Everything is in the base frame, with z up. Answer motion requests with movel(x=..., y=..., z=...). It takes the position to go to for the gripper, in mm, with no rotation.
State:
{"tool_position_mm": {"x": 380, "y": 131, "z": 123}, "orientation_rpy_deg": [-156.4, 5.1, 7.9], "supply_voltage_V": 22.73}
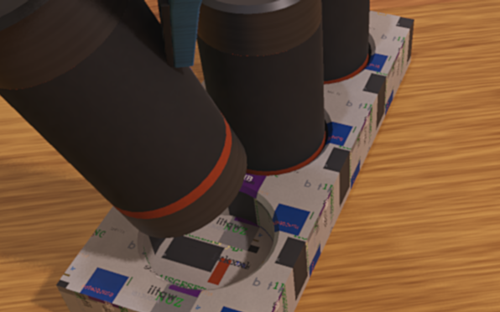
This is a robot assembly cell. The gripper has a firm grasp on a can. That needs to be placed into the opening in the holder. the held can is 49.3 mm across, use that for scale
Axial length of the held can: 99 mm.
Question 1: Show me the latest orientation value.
[-156.4, 5.1, 7.9]
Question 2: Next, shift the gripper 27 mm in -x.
movel(x=353, y=131, z=123)
